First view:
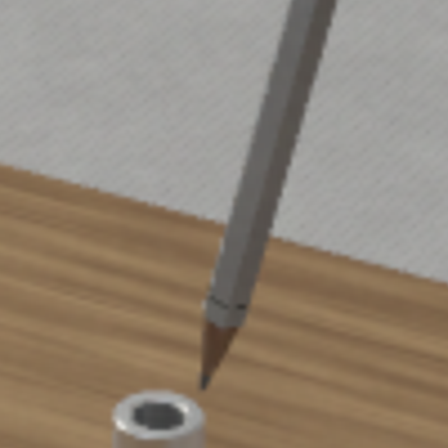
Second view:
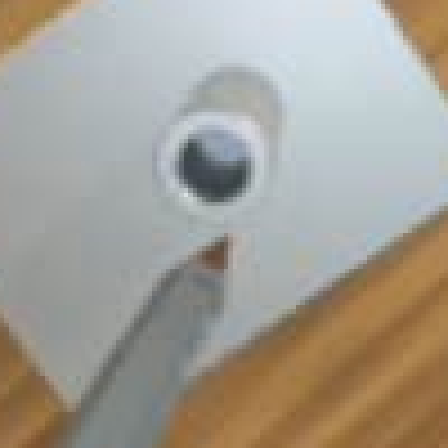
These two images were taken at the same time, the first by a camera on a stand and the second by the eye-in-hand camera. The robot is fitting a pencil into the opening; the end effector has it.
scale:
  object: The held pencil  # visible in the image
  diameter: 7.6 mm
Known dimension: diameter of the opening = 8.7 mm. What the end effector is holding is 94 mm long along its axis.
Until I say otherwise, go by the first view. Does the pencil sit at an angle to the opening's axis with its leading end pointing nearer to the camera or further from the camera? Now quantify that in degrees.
further, 5.6 degrees
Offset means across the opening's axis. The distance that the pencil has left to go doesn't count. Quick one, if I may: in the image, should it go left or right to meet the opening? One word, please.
left
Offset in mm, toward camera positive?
-4.7 mm
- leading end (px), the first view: [202, 390]
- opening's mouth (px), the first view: [158, 413]
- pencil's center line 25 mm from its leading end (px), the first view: [237, 266]
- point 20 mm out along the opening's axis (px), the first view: [162, 305]
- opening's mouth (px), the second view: [213, 168]
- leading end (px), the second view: [227, 237]
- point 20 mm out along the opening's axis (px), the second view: [198, 204]
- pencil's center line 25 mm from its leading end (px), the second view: [173, 325]
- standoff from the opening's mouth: 1.8 mm
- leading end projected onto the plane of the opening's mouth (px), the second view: [228, 234]
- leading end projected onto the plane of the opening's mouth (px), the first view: [201, 400]
